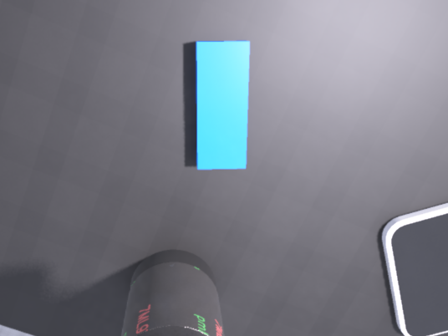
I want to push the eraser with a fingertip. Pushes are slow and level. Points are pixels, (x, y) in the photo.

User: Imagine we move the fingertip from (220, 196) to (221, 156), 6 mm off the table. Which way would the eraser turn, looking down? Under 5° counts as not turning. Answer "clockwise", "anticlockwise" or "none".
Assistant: none
